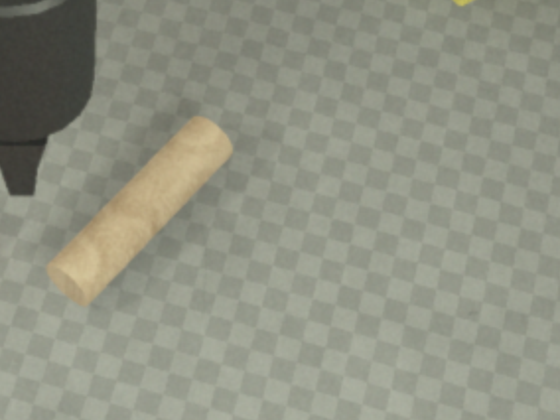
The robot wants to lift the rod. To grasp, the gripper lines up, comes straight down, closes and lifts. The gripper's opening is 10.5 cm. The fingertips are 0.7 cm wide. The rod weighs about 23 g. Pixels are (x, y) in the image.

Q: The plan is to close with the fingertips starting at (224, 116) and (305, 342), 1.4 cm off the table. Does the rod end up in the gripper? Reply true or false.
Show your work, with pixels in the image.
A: Way in: clear.
The fingers overlap it by 0.6 cm from their tips.
They only catch its edge, so the first finger pushes it aside.
Answer: false
